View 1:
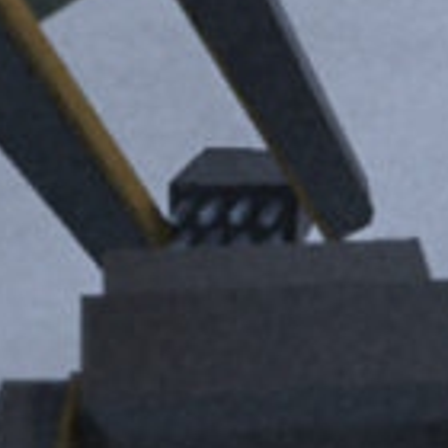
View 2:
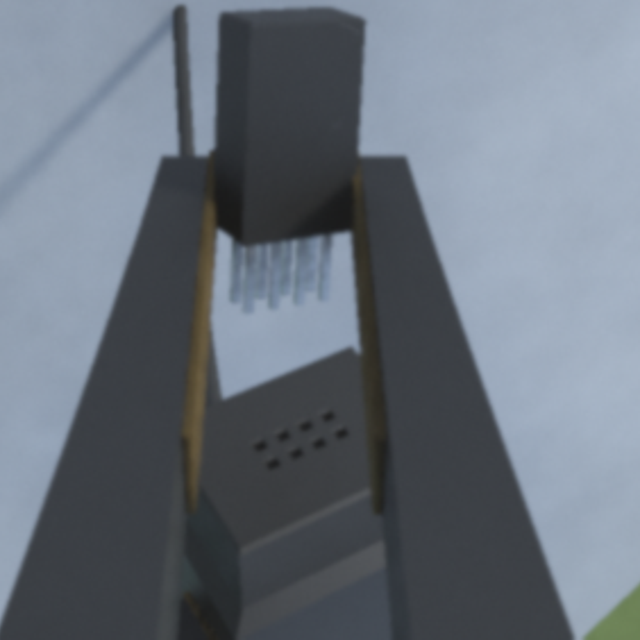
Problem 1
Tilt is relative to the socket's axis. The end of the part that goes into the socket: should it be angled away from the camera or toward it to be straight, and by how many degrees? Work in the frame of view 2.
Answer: Away from the camera, 19.5°
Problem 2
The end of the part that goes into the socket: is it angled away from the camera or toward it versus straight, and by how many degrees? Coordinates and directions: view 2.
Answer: Toward the camera, 19.5°
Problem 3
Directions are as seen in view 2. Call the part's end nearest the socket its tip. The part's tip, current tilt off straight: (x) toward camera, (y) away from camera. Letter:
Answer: x
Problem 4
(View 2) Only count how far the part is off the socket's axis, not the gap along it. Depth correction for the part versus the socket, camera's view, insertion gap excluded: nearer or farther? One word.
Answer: farther
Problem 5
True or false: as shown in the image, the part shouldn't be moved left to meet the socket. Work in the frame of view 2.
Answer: True
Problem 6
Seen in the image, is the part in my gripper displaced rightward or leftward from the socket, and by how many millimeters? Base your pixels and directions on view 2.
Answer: Leftward, 1.7 mm
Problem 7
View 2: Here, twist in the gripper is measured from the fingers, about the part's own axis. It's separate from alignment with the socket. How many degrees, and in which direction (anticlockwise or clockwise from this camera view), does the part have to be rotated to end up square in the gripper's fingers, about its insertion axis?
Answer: 28.5°, clockwise
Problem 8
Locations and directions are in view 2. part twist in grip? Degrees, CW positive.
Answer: -28.5°
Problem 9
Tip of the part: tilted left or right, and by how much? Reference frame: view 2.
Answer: Left by 3.8°
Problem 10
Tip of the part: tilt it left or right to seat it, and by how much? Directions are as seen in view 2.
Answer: Right by 3.8°
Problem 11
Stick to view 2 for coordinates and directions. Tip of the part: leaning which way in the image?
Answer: Left
